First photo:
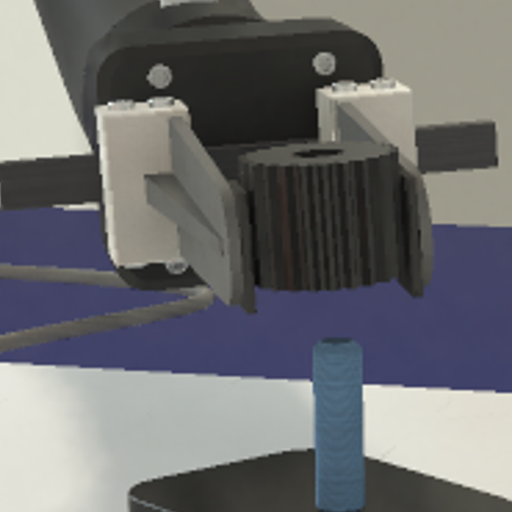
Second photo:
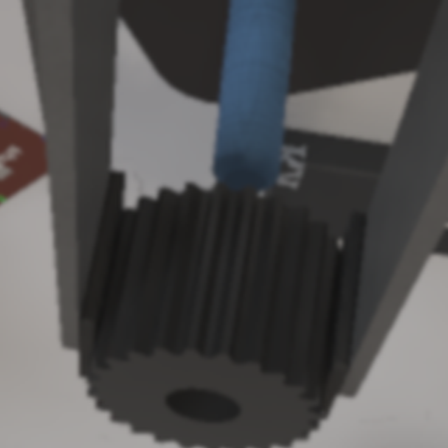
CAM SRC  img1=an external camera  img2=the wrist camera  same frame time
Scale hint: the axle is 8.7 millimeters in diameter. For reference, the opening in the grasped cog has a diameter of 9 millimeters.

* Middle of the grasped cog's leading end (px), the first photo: (327, 276)
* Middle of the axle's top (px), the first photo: (337, 340)
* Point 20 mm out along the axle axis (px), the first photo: (334, 226)
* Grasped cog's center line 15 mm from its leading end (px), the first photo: (320, 190)
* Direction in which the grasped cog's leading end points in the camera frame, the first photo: [0.05, 0.97, 0.24]
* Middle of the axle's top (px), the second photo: (244, 182)
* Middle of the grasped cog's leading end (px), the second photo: (229, 247)
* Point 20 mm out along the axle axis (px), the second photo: (230, 321)
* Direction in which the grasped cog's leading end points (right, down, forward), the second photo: [0.15, -0.91, 0.39]
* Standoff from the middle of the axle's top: 11 mm
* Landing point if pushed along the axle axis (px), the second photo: (237, 171)
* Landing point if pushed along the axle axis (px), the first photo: (328, 338)

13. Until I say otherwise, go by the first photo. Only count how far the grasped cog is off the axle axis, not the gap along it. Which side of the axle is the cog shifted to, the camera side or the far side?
The far side, 2 mm.

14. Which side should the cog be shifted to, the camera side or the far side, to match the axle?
The camera side, 2 mm.

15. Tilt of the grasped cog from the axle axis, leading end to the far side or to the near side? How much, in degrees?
0 degrees

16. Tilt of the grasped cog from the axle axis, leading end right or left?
Right

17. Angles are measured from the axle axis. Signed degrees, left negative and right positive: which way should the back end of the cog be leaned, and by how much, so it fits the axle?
+3°
